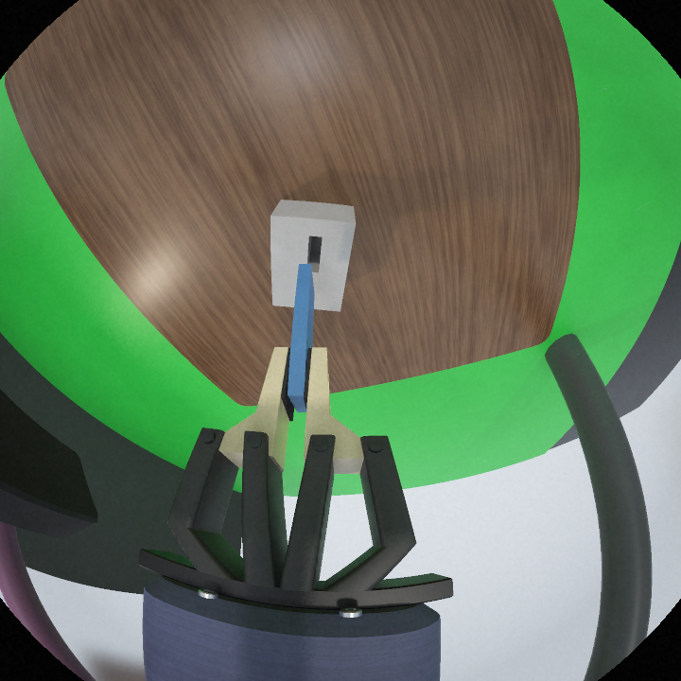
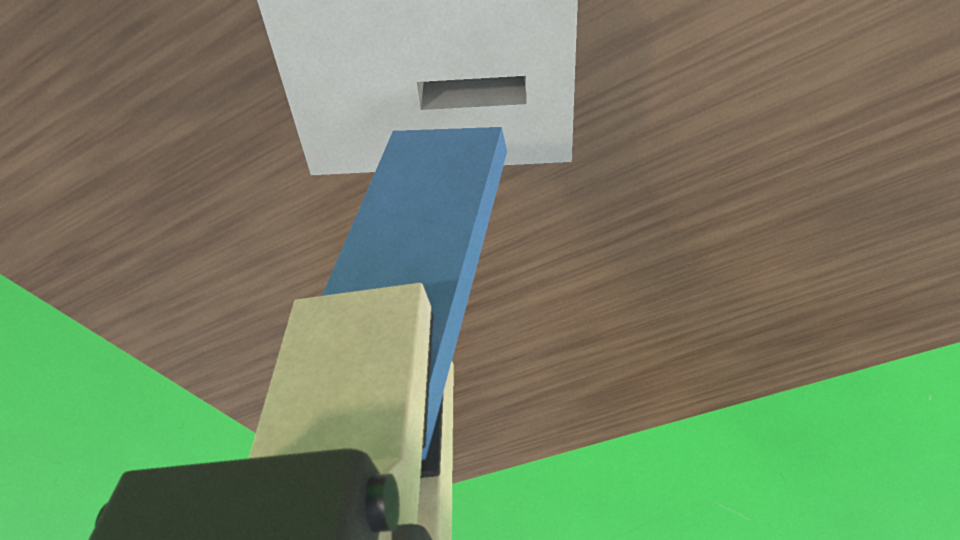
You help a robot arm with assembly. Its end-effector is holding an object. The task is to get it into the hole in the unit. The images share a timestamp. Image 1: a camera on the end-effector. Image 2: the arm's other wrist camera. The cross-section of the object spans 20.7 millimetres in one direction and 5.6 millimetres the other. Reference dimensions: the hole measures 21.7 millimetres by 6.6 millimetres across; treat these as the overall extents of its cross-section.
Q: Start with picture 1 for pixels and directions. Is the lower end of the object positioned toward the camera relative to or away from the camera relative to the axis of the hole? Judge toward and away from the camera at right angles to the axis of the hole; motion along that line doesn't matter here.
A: away

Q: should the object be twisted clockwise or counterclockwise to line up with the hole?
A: clockwise

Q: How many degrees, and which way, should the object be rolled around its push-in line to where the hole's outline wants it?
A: 7.5° clockwise.

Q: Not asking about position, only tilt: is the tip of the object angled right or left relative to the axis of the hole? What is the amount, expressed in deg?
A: 3.9° left

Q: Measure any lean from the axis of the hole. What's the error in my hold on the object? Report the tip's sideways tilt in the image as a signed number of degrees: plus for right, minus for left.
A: -3.9°

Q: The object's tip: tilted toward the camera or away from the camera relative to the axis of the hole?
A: toward
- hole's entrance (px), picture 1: (314, 255)
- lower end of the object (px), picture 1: (307, 279)
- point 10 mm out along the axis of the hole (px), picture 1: (312, 264)
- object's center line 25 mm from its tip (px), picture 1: (304, 322)
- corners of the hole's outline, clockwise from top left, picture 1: (309, 235), (322, 237), (318, 272), (306, 271)
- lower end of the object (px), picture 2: (449, 140)
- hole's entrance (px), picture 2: (472, 93)
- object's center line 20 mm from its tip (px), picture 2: (422, 218)
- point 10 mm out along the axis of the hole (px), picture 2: (471, 122)
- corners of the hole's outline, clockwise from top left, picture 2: (416, 81), (525, 75), (526, 104), (420, 110)
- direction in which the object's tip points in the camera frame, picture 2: [0.20, -0.76, 0.62]
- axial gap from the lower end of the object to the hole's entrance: 17.6 mm
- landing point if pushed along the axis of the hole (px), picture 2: (452, 87)
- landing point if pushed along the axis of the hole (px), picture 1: (310, 260)
